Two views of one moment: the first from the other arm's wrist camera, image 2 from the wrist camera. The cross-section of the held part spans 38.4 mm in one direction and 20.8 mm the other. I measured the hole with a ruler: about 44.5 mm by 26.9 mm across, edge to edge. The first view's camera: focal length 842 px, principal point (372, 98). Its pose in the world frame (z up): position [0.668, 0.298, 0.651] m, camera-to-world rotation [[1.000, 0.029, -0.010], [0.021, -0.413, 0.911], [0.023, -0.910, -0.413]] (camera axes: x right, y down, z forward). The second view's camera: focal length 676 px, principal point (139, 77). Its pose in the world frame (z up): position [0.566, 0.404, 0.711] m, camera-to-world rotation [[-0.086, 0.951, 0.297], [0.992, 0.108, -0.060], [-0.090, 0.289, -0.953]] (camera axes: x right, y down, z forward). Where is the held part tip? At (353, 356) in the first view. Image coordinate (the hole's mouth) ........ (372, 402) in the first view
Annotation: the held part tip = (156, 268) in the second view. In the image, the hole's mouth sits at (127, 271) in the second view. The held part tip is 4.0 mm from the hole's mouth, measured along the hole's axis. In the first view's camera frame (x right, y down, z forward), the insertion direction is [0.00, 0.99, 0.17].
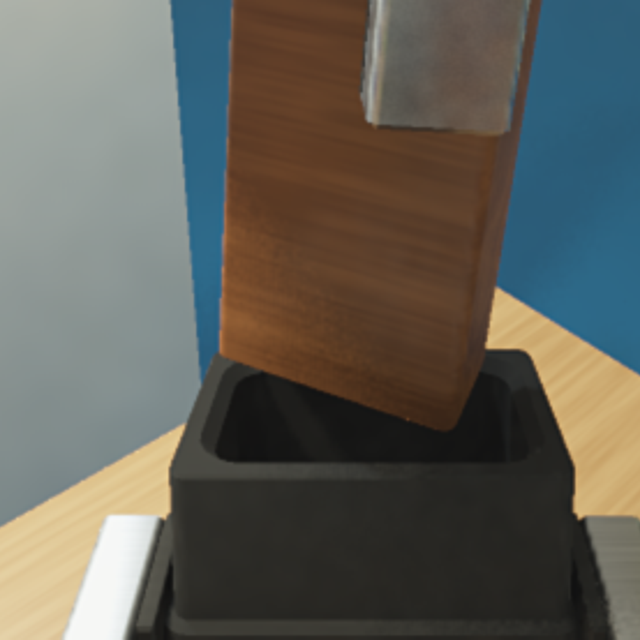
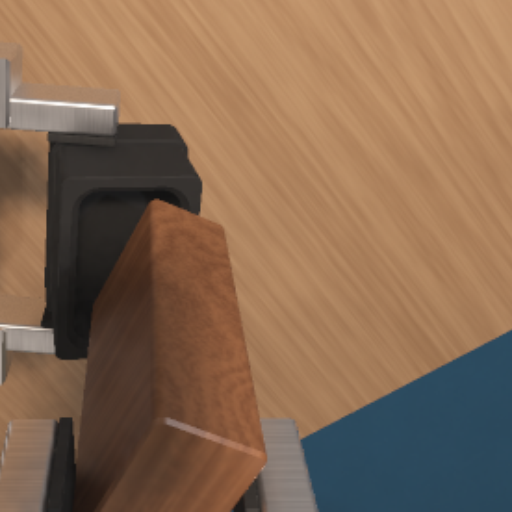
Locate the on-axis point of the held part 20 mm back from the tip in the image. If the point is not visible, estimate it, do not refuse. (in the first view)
(364, 245)
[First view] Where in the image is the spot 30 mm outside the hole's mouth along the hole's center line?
(372, 212)
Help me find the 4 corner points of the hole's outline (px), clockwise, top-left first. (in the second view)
(80, 195), (184, 193), (170, 340), (73, 345)
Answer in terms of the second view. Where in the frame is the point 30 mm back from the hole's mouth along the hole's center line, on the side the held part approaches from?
(147, 345)
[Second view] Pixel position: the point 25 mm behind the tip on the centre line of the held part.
(158, 338)
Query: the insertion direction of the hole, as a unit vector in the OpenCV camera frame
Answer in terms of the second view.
[-0.17, -0.28, 0.94]
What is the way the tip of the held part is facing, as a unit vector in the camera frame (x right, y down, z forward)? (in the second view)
[0.01, -0.36, 0.93]
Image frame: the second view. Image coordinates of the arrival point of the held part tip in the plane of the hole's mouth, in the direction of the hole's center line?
(154, 260)
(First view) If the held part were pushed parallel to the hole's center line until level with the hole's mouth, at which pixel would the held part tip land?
(353, 380)
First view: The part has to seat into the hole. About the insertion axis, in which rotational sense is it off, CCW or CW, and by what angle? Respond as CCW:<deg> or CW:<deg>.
CW:21
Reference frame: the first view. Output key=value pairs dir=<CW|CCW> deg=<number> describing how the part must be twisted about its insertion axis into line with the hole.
dir=CCW deg=21
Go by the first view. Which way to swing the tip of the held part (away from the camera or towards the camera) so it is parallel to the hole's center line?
towards
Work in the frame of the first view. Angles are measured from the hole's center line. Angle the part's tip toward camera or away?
toward
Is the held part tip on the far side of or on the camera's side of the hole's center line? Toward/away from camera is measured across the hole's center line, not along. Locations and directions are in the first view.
far side
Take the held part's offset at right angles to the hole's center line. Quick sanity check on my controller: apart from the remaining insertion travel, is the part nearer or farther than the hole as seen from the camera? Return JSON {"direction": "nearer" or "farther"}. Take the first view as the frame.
{"direction": "farther"}
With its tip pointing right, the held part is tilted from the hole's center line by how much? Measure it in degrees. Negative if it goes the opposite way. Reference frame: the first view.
-5
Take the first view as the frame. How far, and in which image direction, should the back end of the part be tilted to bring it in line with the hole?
5° to the left
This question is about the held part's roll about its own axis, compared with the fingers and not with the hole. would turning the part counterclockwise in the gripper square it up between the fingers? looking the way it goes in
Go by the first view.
yes
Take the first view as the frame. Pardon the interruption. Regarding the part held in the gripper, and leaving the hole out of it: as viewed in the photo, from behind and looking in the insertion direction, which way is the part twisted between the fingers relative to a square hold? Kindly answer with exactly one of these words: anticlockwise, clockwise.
clockwise
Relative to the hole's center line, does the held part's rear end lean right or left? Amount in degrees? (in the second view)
11° left
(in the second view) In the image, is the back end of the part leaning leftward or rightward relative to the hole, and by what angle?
Leftward, 11°
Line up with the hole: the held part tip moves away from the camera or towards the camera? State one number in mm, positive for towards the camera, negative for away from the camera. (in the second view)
-0.5
